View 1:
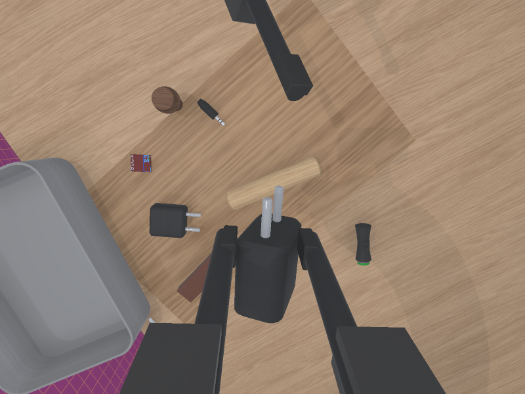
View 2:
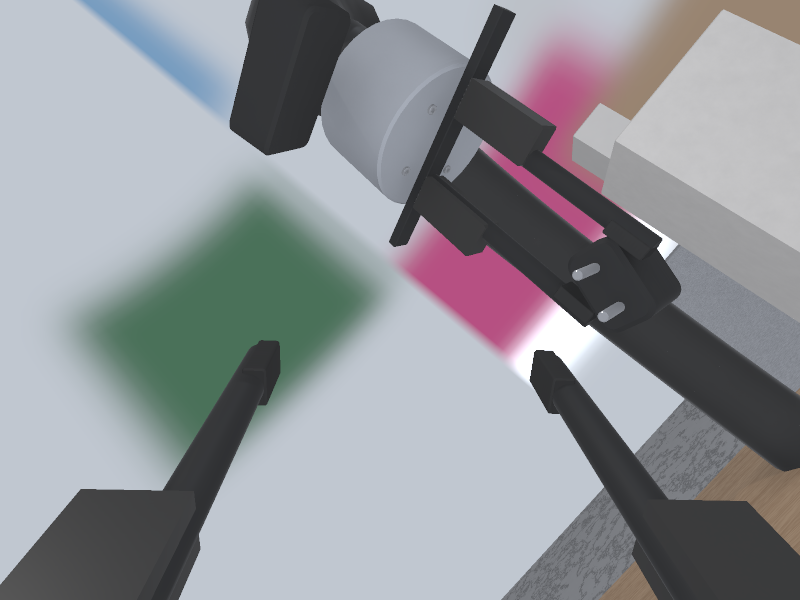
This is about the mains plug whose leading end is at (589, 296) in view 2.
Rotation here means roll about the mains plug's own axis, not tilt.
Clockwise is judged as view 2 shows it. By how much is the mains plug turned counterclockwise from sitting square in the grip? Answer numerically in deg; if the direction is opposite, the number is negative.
-20.0

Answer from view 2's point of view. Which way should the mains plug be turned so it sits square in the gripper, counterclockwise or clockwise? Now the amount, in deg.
Counterclockwise, 20.0°

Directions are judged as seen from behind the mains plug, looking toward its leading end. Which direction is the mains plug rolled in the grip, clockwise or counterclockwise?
Counterclockwise

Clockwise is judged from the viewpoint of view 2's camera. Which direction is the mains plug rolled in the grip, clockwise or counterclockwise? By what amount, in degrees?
Clockwise, 20.0°
